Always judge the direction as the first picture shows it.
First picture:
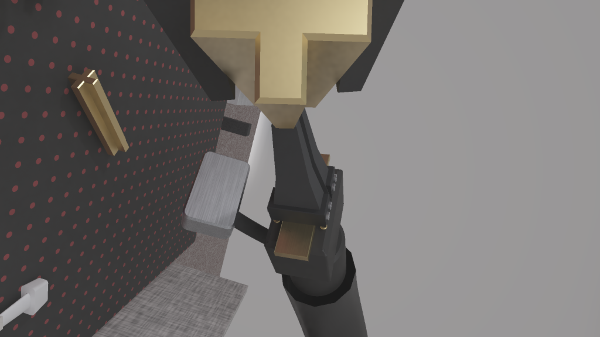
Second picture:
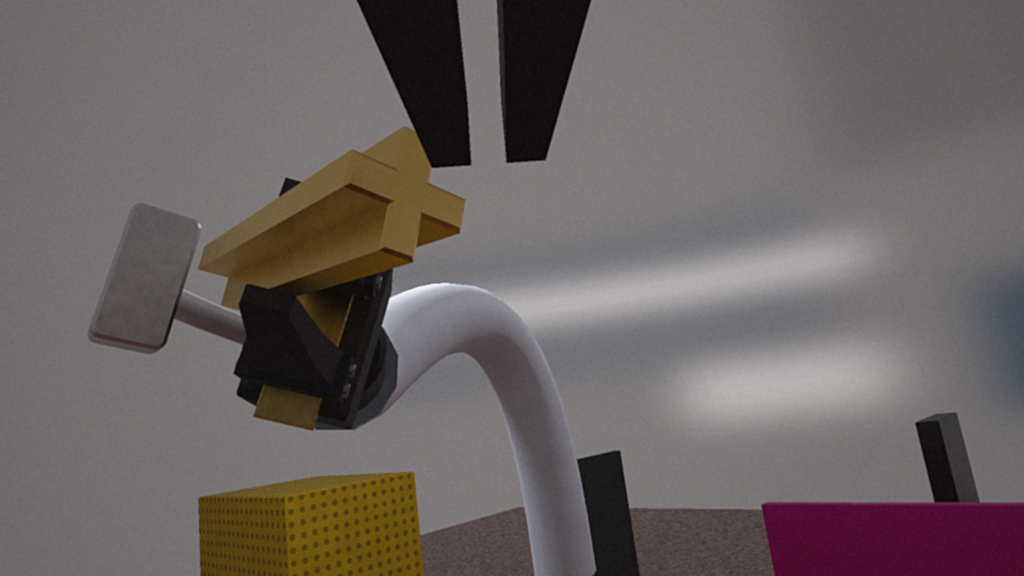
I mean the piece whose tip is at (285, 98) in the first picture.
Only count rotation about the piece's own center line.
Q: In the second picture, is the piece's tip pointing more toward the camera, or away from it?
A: Toward
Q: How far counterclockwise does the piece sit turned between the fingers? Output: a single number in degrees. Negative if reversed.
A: -5
